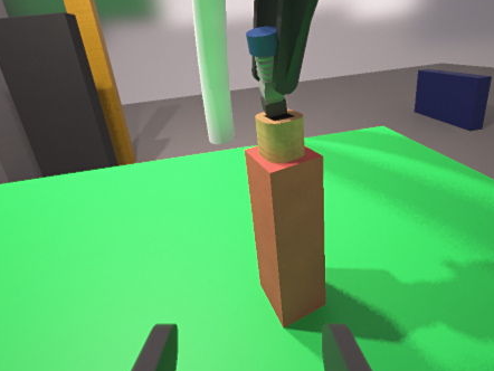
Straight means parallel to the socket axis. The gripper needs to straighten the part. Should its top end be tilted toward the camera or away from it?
away

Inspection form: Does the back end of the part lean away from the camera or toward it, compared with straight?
The back end leans 12° toward the camera.

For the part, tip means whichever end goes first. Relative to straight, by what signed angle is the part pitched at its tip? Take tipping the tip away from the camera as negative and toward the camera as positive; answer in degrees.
-12°

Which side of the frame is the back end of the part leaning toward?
Left

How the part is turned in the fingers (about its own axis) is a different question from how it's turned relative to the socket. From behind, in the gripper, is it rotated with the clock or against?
with

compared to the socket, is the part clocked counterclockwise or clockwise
clockwise

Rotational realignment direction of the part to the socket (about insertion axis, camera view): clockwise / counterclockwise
counterclockwise

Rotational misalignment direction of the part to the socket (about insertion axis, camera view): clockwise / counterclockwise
clockwise

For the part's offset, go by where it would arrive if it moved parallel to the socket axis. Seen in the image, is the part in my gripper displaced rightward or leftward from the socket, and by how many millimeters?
Leftward, 3 mm
